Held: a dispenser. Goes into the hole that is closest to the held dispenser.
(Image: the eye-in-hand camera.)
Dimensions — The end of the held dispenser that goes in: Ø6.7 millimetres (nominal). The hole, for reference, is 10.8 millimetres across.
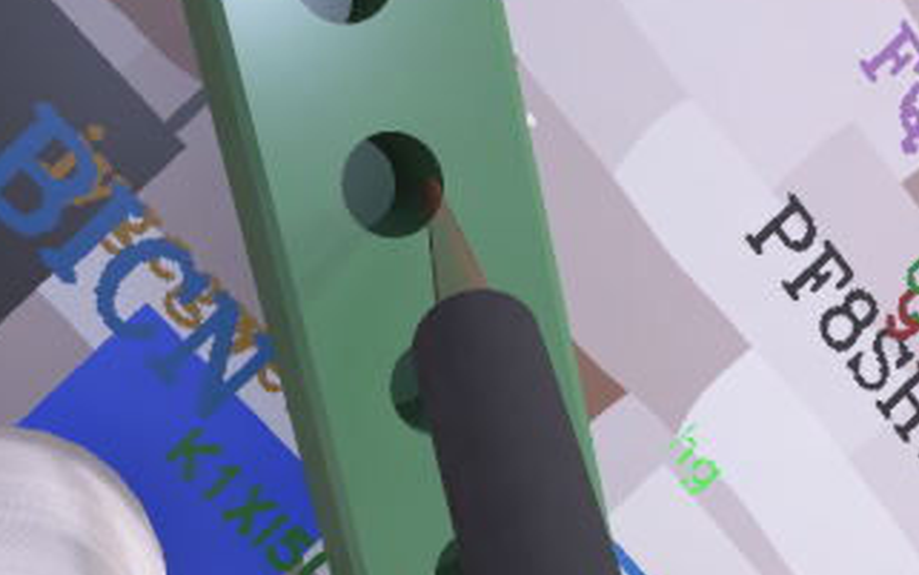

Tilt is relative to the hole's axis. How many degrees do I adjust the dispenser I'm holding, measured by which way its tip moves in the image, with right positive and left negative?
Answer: -2.4°

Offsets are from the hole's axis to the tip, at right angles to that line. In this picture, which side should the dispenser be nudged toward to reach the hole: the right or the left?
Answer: It should be nudged toward the left.

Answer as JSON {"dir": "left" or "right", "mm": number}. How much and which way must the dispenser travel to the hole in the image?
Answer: {"dir": "left", "mm": 3.4}

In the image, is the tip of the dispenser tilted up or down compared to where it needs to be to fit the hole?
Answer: up

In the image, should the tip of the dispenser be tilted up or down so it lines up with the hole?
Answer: down

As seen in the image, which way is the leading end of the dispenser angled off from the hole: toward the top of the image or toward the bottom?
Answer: top
